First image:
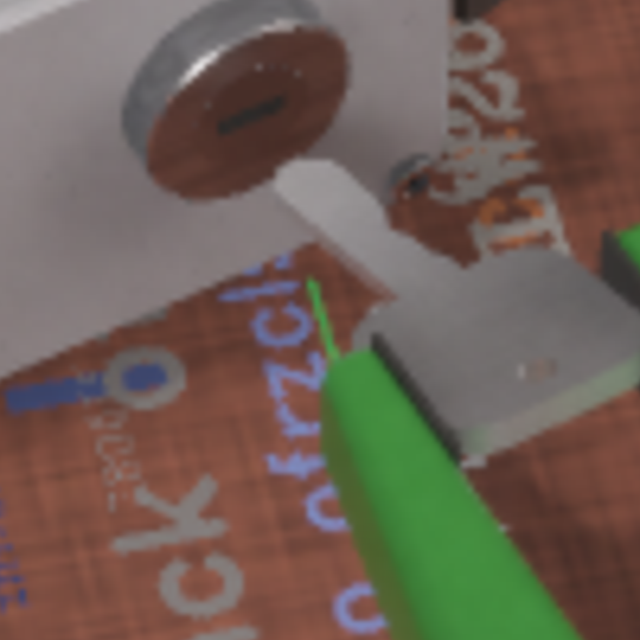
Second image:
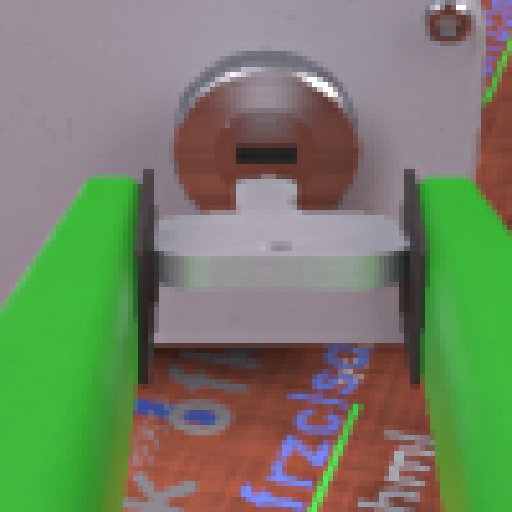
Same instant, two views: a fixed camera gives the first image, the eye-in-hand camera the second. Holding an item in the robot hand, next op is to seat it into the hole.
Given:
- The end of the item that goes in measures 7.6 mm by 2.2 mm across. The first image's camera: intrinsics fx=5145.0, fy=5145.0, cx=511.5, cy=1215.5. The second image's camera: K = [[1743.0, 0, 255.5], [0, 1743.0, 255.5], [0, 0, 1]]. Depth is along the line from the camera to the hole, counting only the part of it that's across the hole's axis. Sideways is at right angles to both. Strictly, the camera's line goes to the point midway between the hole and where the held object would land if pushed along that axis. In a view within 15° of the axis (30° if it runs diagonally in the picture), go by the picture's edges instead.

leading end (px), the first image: (291, 171)
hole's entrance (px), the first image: (251, 115)
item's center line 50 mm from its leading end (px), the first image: (537, 379)
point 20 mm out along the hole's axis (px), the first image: (345, 244)
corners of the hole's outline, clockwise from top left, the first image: (218, 121), (283, 92), (284, 109), (218, 137)
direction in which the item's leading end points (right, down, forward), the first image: [-0.51, -0.54, 0.66]
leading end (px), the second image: (266, 186)
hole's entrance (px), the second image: (266, 155)
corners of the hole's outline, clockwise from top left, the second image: (235, 146), (296, 146), (296, 163), (235, 163)
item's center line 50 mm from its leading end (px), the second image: (281, 261)
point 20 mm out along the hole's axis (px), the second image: (266, 230)
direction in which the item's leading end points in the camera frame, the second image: [-0.02, -0.19, 0.98]
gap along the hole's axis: 9 mm
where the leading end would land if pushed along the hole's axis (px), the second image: (265, 155)
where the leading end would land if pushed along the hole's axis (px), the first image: (250, 115)
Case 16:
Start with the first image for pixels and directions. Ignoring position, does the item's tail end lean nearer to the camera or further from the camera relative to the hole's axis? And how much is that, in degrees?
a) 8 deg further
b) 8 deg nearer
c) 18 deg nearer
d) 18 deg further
c
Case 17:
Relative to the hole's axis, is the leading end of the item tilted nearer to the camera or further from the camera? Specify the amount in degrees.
further, 18 deg
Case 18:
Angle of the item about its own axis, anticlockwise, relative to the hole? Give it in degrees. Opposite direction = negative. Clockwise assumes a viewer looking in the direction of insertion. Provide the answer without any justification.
0
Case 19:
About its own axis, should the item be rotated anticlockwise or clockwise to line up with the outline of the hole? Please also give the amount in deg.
0 deg
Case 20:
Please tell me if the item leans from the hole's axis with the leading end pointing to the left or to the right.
left
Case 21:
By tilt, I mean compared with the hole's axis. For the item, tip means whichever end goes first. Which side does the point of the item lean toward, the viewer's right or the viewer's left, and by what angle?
The viewer's left, 9°
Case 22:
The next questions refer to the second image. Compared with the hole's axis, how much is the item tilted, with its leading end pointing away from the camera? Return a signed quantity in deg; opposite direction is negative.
19
